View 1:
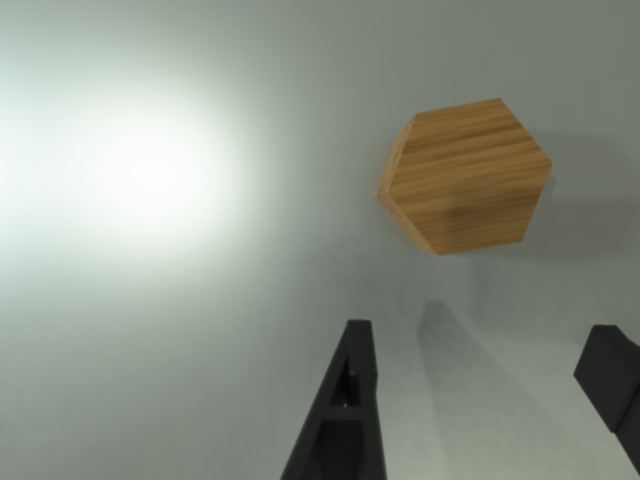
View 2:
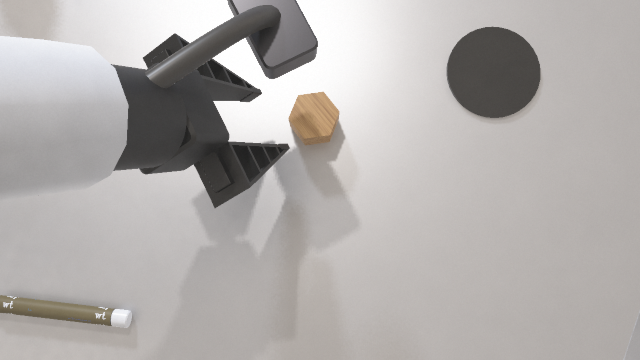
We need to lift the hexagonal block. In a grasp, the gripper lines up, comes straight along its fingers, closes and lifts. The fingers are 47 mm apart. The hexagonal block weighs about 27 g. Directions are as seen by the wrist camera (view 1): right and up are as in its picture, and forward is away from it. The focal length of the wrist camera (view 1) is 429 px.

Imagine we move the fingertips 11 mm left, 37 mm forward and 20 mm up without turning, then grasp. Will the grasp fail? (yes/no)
yes

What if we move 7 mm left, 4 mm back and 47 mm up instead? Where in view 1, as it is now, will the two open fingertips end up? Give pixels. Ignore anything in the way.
(337, 129) and (559, 132)

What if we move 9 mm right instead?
(410, 345) and (623, 350)
